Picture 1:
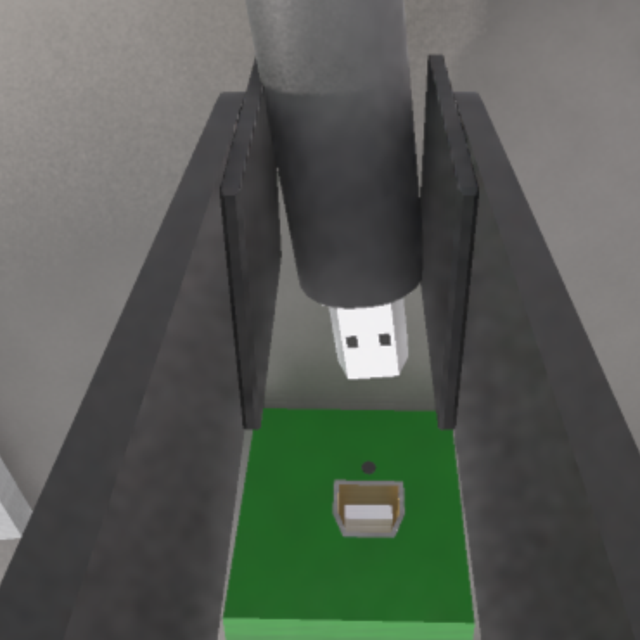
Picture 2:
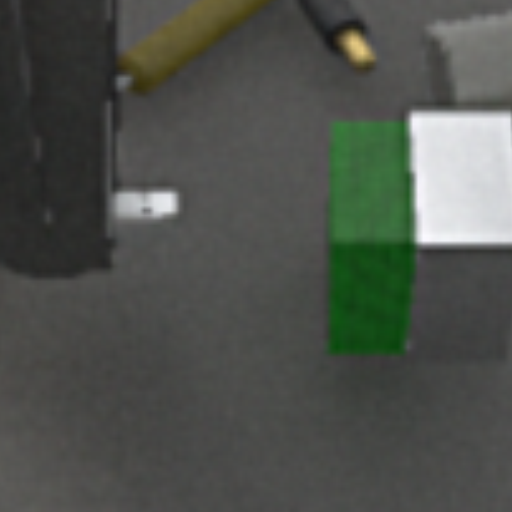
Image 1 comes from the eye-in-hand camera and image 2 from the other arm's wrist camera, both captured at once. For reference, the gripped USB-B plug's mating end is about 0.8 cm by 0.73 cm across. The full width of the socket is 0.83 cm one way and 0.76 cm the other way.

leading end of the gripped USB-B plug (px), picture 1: (373, 355)
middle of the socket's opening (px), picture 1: (368, 508)
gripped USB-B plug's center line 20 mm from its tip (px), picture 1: (353, 211)
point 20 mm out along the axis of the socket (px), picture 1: (370, 401)
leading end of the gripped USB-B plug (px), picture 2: (176, 215)
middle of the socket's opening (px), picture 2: (329, 225)
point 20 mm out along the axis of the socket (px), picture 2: (224, 223)
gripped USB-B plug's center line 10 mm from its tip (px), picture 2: (123, 217)
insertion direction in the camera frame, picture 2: [1.00, 0.02, 0.01]
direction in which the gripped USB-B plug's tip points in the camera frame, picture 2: [0.99, -0.03, 0.12]
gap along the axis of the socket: 29.3 mm
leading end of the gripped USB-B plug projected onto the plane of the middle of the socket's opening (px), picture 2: (330, 218)
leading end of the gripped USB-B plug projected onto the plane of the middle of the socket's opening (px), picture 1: (369, 519)
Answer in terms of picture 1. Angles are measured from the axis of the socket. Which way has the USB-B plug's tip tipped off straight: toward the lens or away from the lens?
Away from the lens, by 2°.
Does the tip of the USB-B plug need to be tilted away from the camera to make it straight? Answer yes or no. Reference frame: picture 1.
no
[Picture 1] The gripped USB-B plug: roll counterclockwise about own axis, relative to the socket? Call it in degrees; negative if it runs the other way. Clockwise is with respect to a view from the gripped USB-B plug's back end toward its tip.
0
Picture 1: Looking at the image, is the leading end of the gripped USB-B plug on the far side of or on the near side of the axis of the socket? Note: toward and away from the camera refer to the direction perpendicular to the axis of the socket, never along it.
near side
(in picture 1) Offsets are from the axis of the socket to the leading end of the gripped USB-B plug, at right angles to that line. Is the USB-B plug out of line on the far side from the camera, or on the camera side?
On the camera side, 1.8 mm.
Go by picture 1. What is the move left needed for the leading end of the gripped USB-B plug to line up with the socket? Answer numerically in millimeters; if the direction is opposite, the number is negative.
0.2
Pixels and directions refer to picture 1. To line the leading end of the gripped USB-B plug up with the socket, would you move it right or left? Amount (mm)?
0.2 mm left
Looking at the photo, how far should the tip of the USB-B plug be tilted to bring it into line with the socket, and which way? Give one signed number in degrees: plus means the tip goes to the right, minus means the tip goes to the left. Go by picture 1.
-7°
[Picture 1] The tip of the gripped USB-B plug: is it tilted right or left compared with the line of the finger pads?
right
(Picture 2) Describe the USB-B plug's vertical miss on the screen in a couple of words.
Too far up
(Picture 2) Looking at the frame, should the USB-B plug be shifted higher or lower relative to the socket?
Lower
